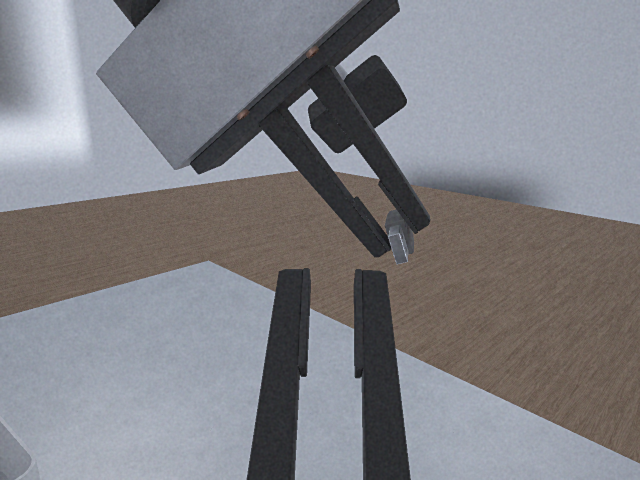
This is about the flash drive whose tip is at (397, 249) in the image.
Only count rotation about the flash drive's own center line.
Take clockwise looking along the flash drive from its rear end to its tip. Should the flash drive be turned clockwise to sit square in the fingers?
yes
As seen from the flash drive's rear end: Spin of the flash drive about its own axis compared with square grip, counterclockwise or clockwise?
counterclockwise
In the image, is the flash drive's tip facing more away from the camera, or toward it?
toward
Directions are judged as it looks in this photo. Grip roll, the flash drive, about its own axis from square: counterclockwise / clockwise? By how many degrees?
clockwise, 20 degrees
